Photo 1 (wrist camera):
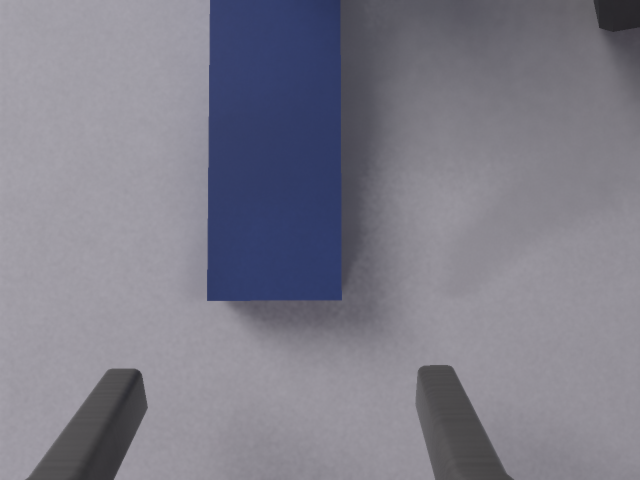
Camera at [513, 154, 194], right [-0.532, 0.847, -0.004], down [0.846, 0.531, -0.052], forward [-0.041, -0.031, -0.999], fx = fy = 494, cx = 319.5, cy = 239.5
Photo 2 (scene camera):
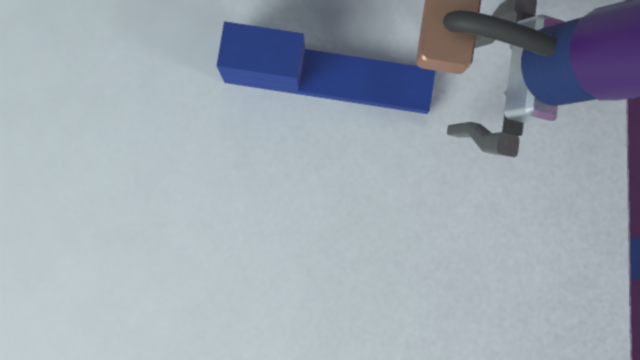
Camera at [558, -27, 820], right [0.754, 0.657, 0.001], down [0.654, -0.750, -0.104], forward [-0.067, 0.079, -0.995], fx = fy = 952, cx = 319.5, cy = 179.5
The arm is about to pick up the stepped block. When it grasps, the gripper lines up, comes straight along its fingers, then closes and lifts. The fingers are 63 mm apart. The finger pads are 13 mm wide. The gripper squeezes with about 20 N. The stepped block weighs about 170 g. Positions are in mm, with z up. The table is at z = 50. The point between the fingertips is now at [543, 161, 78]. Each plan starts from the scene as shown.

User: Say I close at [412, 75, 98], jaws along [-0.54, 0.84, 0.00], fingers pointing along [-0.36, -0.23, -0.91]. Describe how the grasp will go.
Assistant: It's held firmly, and lifts cleanly.

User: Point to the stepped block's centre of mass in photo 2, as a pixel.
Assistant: [293, 65]

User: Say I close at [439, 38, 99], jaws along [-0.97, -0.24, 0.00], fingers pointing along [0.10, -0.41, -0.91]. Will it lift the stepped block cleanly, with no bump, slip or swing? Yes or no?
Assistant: No

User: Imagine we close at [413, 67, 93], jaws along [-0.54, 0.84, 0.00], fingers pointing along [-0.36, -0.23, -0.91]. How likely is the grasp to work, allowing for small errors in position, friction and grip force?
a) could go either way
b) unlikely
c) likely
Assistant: c

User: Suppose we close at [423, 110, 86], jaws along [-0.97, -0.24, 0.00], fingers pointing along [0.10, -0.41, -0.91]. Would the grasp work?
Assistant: No.
